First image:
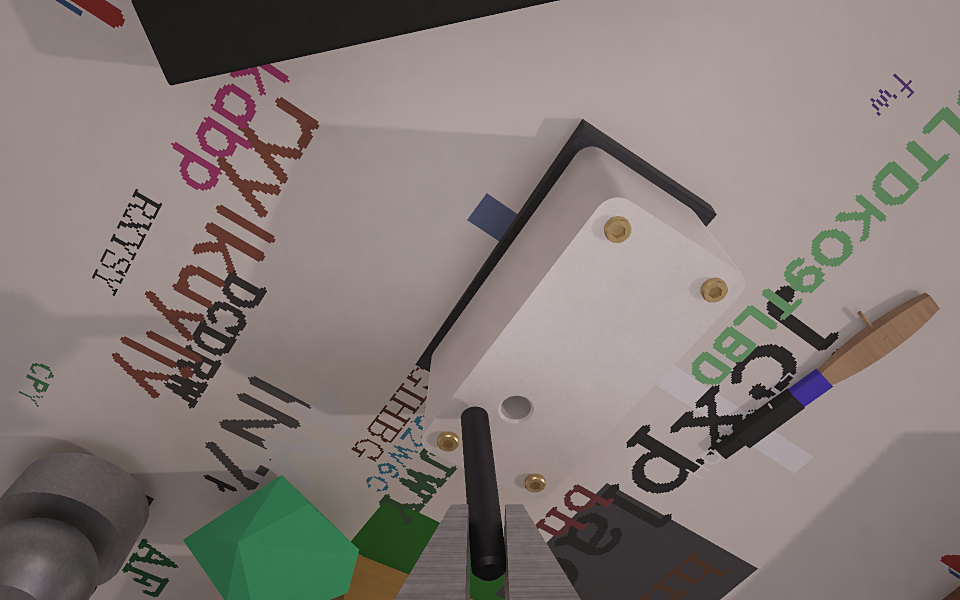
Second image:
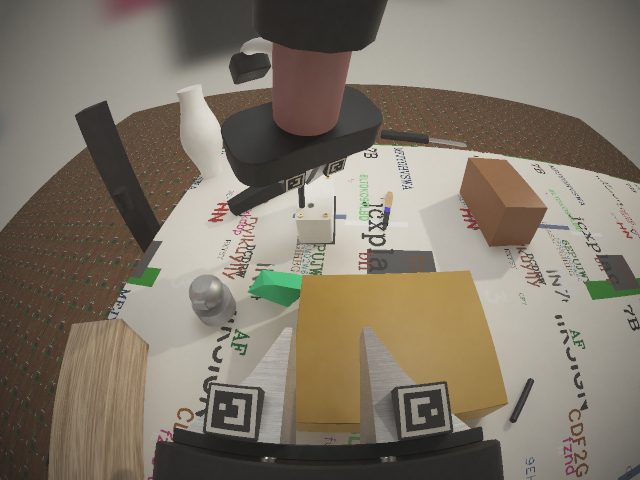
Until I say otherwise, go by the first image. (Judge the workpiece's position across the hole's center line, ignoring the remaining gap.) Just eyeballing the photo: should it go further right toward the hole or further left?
It should go further right.
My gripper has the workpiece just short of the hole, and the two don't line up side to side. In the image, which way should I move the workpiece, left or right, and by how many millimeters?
Right, 9.0 mm
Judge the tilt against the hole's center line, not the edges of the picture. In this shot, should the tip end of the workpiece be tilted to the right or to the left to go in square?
It should be tilted to the right.
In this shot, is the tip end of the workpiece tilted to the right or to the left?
It's tilted to the left.
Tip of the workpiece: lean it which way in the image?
Right
